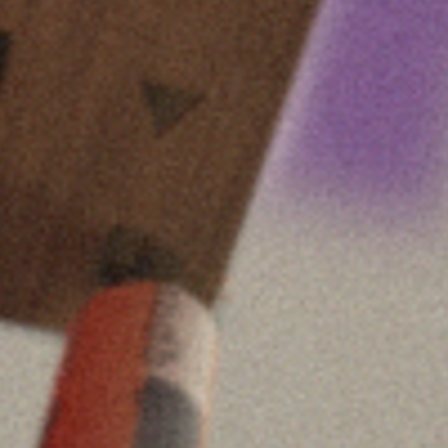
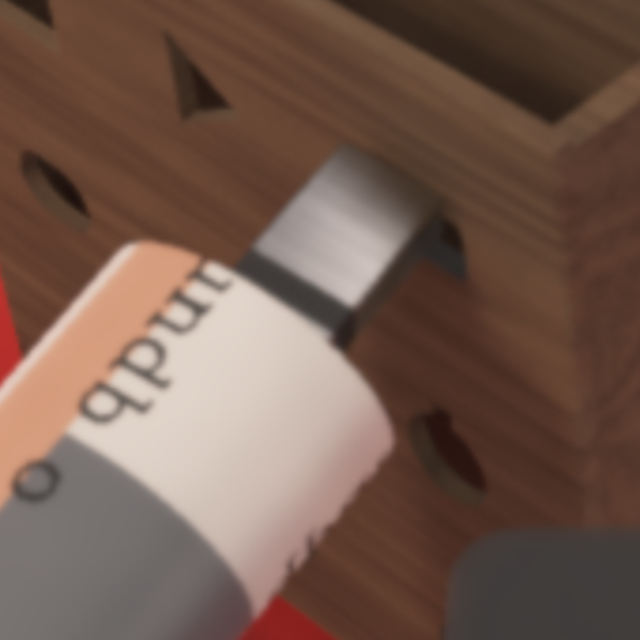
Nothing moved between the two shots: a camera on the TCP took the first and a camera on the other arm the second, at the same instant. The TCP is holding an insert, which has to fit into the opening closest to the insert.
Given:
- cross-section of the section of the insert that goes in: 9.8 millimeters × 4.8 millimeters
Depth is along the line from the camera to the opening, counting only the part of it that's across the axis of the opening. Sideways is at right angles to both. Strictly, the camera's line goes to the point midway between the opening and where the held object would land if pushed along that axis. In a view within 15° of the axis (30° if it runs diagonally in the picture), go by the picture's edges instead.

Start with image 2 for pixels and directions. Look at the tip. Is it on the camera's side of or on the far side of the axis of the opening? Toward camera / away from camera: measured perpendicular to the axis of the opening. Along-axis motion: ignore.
camera's side

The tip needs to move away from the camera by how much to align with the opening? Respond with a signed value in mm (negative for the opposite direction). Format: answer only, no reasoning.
4

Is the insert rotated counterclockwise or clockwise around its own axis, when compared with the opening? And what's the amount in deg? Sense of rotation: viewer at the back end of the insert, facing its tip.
clockwise, 13 deg

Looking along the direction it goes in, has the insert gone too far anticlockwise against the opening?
No

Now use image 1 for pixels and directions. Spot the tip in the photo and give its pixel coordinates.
[154, 268]

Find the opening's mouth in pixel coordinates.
[121, 258]

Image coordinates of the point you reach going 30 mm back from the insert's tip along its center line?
[127, 409]

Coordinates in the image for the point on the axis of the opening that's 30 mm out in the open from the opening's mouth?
[129, 379]

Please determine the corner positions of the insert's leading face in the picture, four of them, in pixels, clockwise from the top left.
[156, 242], [181, 255], [153, 293], [128, 281]

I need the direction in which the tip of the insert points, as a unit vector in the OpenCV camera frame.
[0.18, -0.51, 0.84]

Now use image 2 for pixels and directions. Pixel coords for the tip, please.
[394, 185]

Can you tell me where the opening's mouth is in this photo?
[416, 226]

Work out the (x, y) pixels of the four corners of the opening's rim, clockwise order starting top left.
[367, 173], [459, 229], [465, 280], [374, 223]

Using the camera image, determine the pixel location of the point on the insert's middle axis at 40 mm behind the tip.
[67, 573]

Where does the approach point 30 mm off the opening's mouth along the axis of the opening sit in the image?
[126, 441]

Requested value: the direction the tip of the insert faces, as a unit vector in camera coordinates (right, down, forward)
[0.54, -0.64, 0.54]

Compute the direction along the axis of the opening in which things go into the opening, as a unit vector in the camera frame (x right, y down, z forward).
[0.68, -0.48, 0.56]

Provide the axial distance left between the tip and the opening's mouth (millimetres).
1 mm

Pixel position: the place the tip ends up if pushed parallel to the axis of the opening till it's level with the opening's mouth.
[407, 175]

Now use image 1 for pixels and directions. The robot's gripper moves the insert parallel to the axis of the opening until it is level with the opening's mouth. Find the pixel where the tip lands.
[154, 263]

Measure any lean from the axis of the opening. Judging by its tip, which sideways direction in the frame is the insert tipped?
Right
